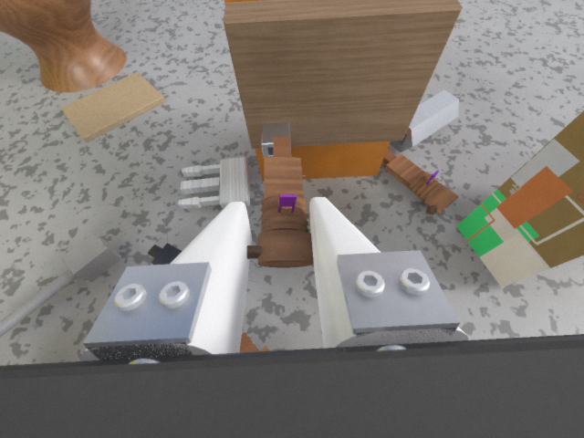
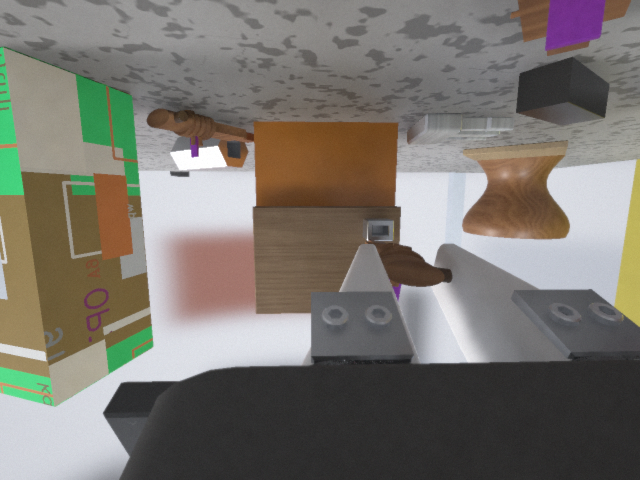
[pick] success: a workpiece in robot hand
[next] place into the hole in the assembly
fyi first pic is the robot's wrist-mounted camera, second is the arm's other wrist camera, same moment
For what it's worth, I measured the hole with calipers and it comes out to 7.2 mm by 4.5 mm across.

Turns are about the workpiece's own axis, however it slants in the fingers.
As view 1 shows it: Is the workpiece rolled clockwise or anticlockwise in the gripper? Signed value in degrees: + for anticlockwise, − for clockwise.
-8
